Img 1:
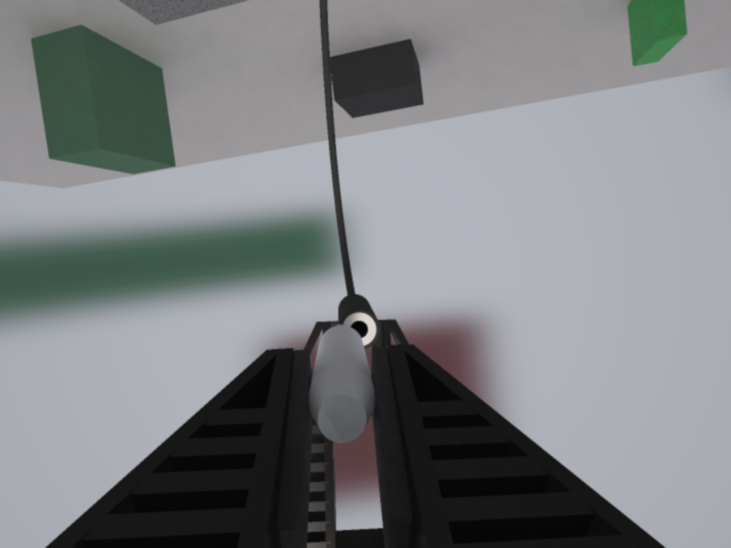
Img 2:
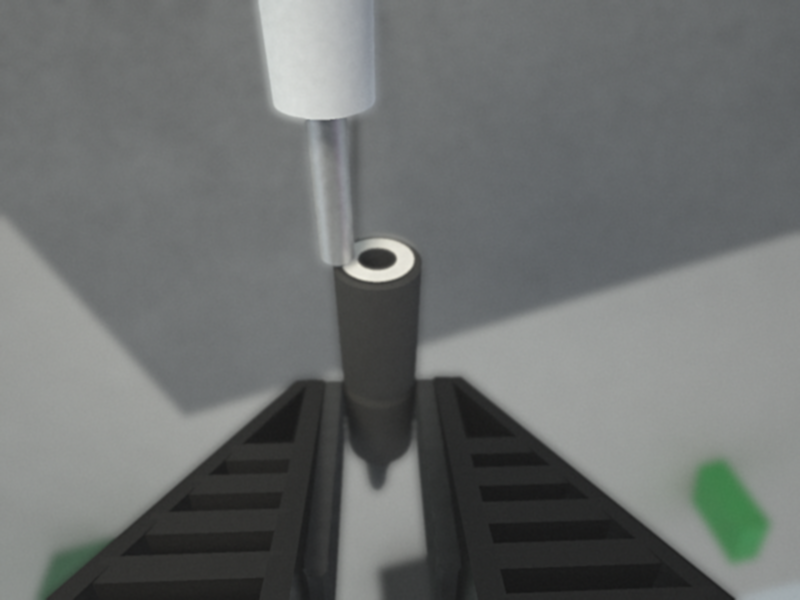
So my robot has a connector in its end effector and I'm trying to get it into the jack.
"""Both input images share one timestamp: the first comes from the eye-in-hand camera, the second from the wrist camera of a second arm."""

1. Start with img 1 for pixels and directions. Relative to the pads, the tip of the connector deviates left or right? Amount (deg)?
0.2 degrees right
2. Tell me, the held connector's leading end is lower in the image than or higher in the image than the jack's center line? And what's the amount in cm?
0.0 cm
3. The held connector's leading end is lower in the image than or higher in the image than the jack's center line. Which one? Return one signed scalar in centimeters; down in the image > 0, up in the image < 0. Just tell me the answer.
0.0
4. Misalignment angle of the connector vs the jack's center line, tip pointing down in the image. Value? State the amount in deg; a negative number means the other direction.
0.0
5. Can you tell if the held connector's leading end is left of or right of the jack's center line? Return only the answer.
Left
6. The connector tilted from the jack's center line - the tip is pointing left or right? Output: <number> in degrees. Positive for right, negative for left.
0.2
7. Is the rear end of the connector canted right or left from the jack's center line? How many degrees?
0.2 degrees left
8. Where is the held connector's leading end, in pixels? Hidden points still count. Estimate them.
(340, 331)
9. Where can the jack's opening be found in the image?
(359, 329)
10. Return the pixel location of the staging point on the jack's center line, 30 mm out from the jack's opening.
(366, 358)
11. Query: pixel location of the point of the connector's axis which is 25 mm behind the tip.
(341, 355)
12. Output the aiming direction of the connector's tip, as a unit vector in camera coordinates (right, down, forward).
[-0.05, -0.07, 1.00]
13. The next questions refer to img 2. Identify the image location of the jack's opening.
(377, 258)
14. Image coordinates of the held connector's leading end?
(337, 259)
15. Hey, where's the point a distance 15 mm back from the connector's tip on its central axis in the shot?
(327, 131)
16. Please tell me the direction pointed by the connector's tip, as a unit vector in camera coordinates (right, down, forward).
[-0.01, 0.76, 0.64]
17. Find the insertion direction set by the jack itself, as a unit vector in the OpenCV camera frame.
[-0.01, 0.77, 0.64]
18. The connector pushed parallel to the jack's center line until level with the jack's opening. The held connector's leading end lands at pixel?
(337, 261)
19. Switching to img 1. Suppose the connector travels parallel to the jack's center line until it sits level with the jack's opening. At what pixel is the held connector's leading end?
(340, 331)
